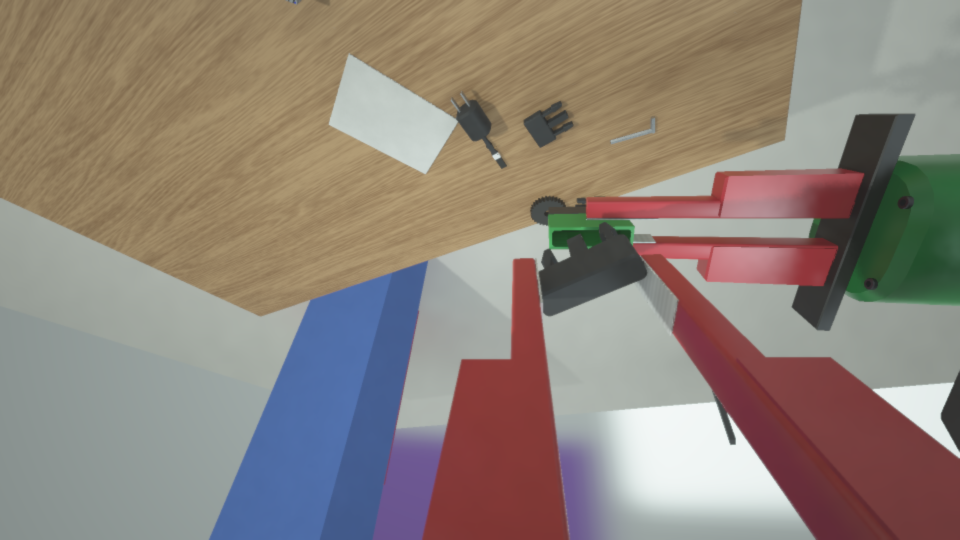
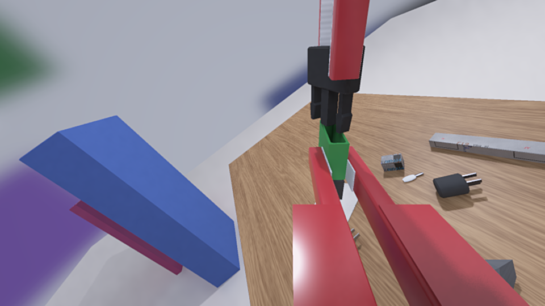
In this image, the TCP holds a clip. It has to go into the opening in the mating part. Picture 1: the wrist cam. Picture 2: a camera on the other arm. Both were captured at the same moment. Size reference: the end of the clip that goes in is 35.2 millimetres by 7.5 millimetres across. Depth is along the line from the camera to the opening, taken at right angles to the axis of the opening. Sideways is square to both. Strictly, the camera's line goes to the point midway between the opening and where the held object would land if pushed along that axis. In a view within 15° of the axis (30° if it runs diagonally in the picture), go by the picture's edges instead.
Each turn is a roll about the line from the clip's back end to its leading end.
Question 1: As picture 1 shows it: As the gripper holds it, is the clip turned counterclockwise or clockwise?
Counterclockwise
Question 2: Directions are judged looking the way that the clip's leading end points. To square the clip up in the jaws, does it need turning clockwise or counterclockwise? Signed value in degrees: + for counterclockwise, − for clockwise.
-27
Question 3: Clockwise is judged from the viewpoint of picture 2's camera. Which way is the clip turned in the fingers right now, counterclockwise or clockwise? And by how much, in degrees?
Counterclockwise, 27 deg
